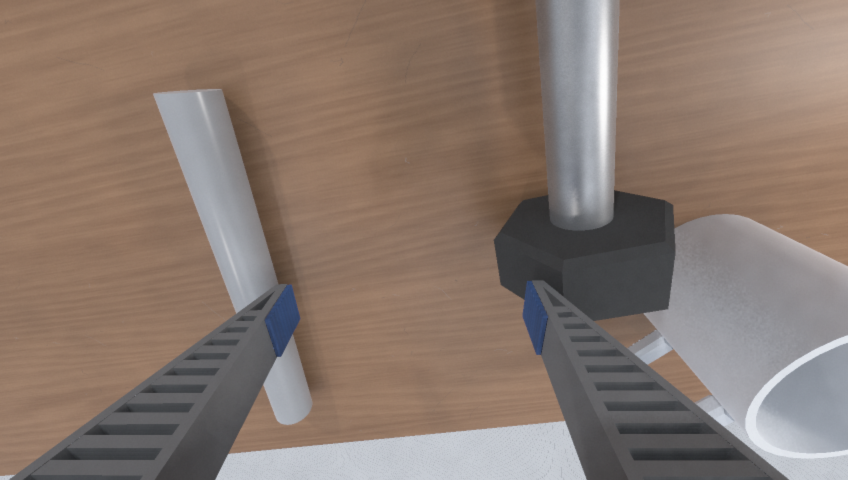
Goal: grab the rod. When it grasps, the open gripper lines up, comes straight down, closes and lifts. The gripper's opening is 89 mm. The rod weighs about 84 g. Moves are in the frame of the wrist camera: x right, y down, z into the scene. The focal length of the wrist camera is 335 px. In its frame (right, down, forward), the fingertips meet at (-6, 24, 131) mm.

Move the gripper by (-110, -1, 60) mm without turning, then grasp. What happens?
It's held firmly, and lifts cleanly.

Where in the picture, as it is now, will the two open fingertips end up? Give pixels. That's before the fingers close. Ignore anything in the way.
(144, 280) and (297, 278)

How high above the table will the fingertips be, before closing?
5 mm
